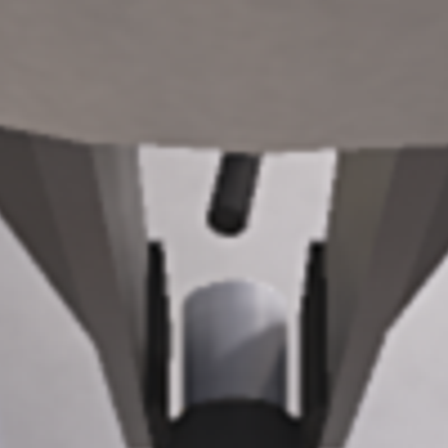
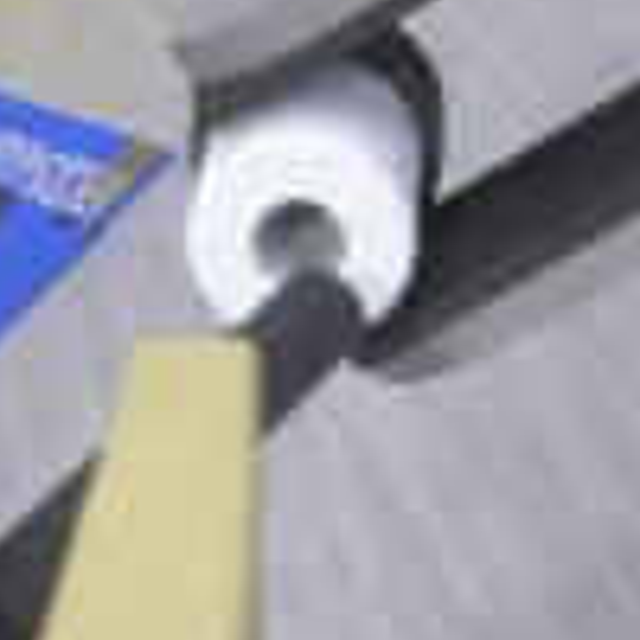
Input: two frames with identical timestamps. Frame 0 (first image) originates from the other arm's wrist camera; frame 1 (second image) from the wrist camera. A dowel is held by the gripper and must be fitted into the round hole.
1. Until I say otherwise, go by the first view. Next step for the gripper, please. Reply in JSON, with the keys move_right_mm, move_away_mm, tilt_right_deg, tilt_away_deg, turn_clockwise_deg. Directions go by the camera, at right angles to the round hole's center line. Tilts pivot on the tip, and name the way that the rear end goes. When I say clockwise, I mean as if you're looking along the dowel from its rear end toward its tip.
{"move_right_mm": 1.0, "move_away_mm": 1.7, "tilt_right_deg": -9, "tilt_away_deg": -15, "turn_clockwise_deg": 0}
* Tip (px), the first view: (226, 224)
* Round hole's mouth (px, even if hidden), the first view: (234, 304)
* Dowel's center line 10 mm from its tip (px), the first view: (237, 175)
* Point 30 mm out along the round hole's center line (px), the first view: (233, 114)
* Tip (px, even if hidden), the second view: (323, 311)
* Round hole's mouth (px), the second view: (299, 244)
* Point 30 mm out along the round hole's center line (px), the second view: (262, 447)
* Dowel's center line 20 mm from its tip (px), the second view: (183, 445)
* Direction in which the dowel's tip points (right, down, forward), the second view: [0.30, -0.36, 0.88]
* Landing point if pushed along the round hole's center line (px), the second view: (333, 245)
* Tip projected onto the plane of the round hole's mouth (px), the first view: (226, 297)
